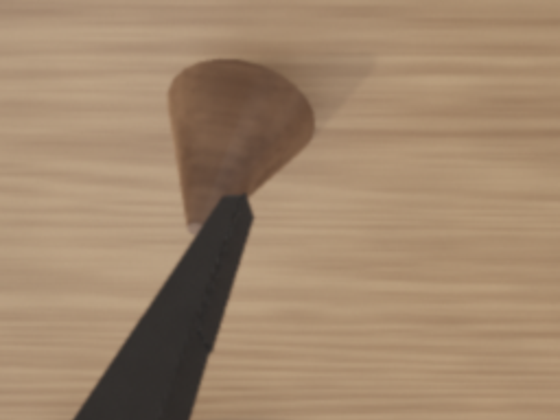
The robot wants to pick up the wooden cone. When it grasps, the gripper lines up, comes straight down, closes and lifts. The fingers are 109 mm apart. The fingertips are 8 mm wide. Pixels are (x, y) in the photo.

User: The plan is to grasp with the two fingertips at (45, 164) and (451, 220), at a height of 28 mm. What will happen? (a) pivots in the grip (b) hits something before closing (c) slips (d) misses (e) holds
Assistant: e
